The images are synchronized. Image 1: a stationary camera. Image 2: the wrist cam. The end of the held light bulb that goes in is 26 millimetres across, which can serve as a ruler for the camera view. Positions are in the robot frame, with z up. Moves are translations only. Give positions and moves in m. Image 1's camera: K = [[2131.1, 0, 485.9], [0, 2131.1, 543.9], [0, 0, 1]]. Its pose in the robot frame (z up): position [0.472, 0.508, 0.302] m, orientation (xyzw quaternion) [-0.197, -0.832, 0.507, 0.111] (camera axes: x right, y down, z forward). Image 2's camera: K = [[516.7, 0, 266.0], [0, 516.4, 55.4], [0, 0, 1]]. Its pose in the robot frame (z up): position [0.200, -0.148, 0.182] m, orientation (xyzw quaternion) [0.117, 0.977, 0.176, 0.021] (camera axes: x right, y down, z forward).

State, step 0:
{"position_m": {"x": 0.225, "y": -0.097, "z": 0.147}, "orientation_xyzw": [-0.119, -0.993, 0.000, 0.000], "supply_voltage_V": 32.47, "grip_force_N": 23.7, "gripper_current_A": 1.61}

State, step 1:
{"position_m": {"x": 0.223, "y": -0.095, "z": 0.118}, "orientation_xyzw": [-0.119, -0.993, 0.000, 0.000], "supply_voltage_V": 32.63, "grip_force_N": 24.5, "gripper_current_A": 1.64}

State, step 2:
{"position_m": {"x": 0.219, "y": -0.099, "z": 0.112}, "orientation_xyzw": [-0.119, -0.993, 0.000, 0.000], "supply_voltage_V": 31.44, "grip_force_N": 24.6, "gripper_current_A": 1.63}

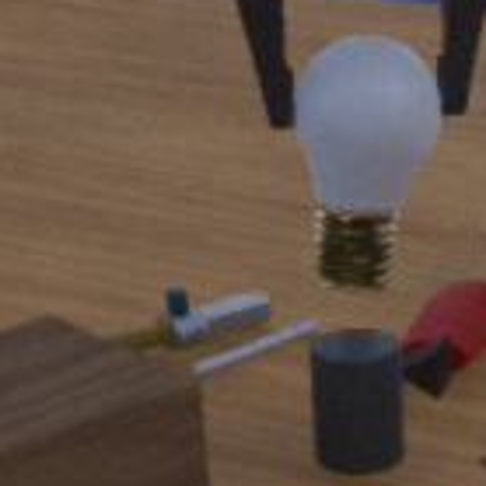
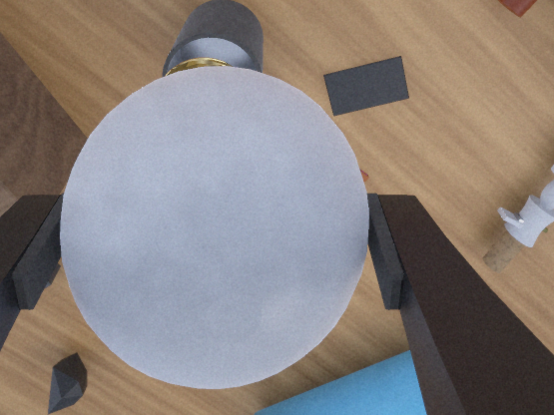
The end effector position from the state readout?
{"x": 0.219, "y": -0.099, "z": 0.112}
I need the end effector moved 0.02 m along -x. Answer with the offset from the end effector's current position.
{"x": -0.020, "y": 0.000, "z": 0.000}
